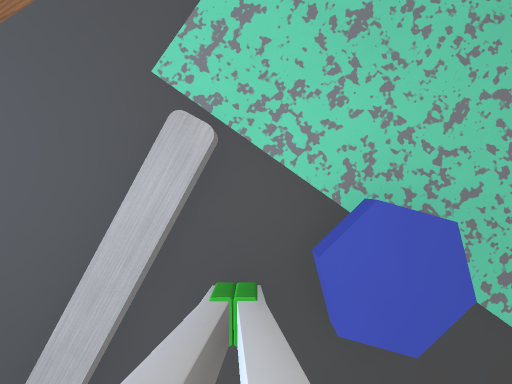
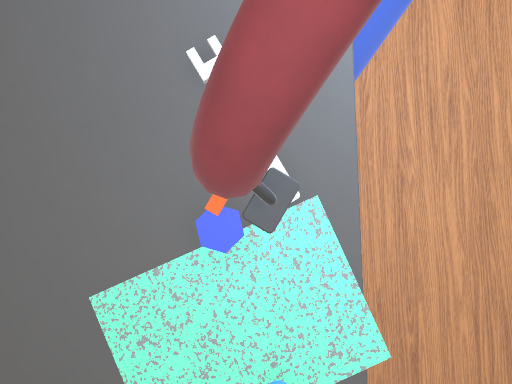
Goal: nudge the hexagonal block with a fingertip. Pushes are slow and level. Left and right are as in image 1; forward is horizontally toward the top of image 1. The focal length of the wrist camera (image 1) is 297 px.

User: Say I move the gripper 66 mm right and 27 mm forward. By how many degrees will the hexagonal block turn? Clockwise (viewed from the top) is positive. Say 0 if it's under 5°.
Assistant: 28
